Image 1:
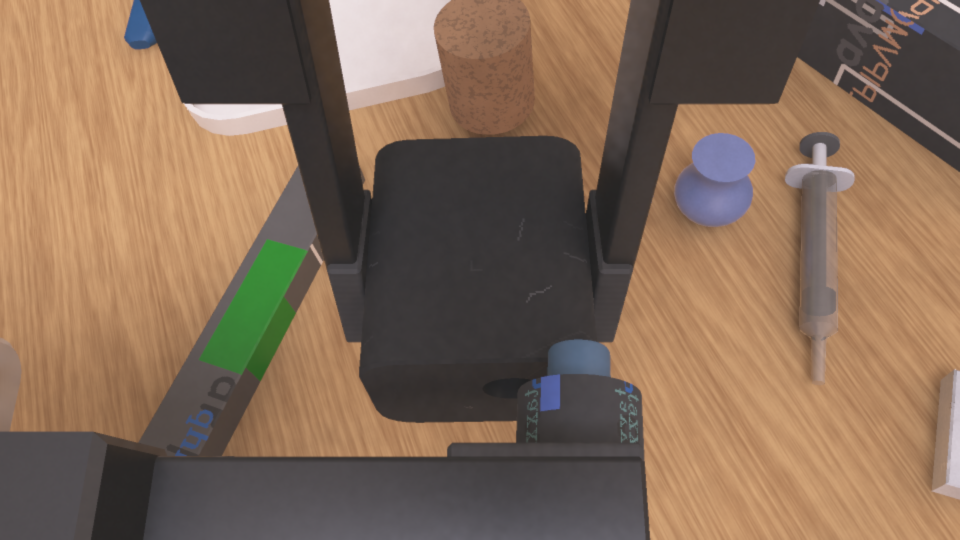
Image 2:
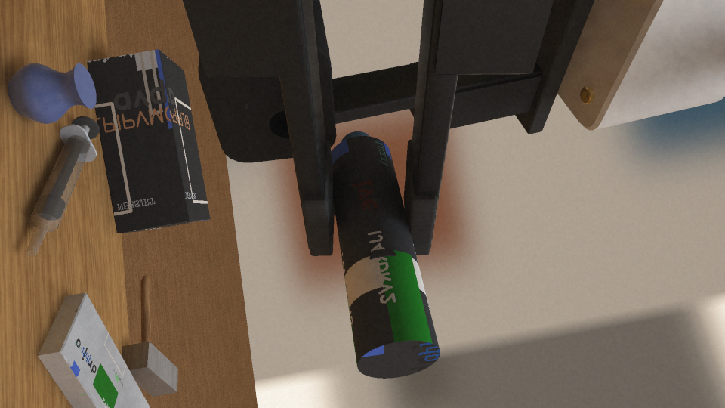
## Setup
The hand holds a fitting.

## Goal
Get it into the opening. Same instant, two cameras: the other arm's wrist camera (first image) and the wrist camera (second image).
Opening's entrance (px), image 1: (512, 388)
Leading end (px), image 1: (578, 351)
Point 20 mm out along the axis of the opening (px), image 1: (516, 525)
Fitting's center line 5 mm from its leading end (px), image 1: (579, 386)
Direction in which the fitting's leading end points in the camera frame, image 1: [0.06, -0.88, 0.47]
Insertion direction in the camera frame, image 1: [-0.01, -0.88, 0.48]
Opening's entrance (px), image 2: (288, 124)
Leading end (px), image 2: (356, 142)
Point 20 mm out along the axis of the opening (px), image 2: (294, 188)
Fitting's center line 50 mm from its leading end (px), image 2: (390, 315)
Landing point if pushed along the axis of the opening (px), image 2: (355, 140)
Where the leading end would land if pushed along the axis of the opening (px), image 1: (578, 346)
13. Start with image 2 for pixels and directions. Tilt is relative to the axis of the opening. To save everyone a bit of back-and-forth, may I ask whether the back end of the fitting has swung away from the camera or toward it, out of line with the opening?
Toward
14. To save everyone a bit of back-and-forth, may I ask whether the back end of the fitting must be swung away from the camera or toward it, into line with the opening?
Away
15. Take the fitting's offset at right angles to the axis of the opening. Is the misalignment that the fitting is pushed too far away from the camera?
Yes
